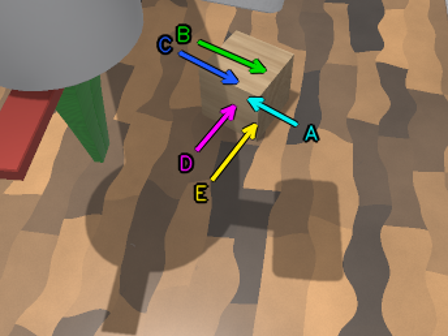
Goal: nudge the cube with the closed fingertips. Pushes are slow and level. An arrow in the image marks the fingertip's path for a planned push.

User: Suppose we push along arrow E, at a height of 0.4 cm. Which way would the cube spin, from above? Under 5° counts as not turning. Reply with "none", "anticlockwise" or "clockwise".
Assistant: anticlockwise
